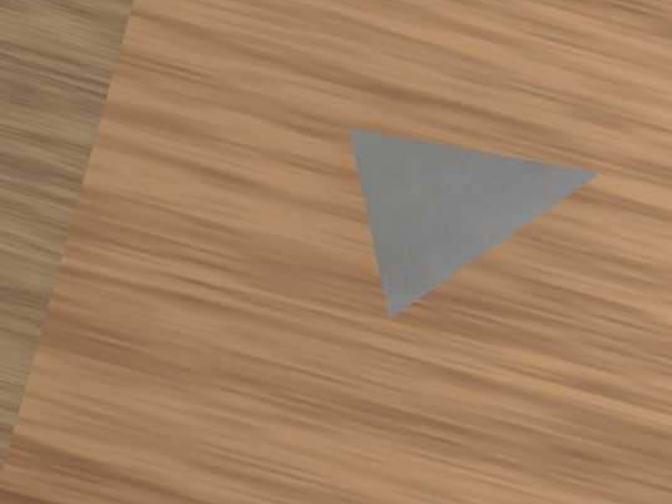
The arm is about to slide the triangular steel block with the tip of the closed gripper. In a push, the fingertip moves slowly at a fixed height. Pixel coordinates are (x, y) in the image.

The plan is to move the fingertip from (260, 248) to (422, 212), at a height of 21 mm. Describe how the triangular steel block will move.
It slides along with almost no turn.
